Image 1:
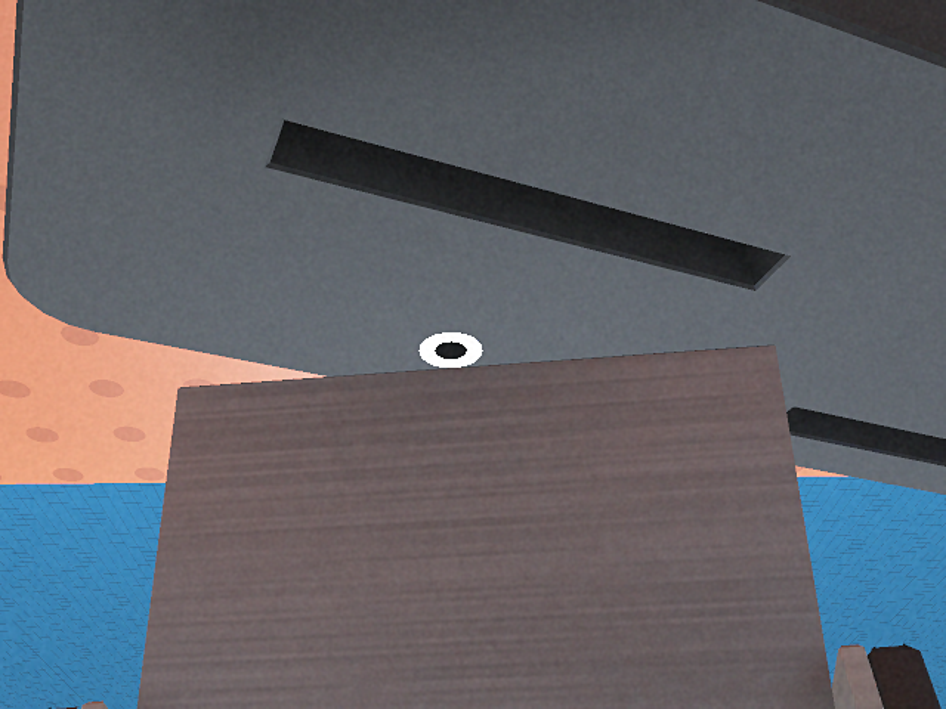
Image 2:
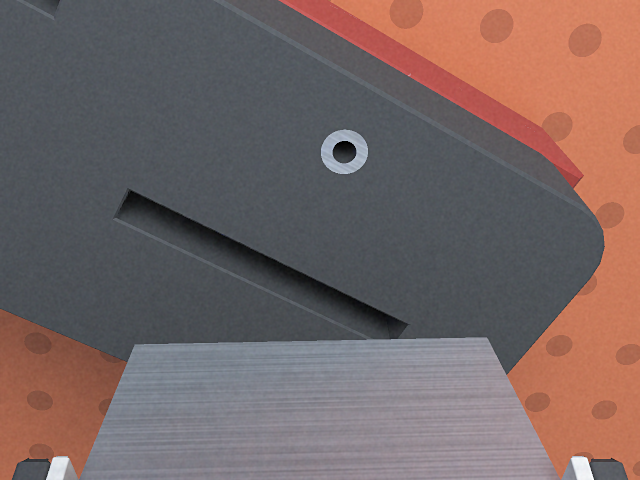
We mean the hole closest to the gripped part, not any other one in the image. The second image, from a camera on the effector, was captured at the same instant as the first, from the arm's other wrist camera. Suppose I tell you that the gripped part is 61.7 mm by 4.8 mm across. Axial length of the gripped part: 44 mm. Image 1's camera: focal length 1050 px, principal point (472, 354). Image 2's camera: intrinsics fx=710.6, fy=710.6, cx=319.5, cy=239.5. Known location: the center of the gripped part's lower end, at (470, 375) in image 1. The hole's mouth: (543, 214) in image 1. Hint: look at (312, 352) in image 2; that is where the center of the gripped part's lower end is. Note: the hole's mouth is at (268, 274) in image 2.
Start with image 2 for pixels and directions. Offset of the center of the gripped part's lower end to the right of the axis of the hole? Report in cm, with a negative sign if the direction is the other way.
0.9
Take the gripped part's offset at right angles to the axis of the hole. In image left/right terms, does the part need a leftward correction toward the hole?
Yes
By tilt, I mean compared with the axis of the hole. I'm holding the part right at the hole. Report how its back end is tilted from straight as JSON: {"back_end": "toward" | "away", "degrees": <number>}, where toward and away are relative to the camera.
{"back_end": "toward", "degrees": 7}
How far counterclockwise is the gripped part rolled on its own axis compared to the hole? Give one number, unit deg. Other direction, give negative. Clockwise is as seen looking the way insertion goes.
30
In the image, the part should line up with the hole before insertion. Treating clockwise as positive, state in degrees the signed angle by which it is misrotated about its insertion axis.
-30°
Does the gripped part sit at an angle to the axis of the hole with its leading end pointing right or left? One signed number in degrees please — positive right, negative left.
-1
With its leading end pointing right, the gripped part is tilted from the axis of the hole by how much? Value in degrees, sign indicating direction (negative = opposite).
-1
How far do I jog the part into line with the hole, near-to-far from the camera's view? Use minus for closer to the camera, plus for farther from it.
-2 mm
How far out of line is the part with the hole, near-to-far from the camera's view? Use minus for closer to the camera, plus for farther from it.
+2 mm
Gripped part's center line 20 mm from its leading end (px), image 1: (472, 563)
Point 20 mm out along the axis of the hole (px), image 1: (555, 355)
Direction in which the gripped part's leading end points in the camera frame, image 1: [-0.01, -0.89, 0.46]
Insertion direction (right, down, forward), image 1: [-0.02, -0.83, 0.56]
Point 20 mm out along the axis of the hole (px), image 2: (262, 331)
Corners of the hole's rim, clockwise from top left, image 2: (128, 190), (408, 325), (391, 348), (115, 218)
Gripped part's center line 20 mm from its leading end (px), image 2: (315, 420)
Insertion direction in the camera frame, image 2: [-0.01, -0.47, 0.88]
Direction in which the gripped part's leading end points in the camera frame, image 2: [-0.04, -0.36, 0.93]
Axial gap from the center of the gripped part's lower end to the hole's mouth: 2.3 cm
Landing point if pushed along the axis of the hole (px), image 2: (312, 283)
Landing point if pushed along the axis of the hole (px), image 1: (466, 209)
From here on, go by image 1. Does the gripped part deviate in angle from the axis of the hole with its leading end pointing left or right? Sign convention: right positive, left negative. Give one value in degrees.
1
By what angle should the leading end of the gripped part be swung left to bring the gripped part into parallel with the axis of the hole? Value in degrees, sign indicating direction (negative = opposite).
1
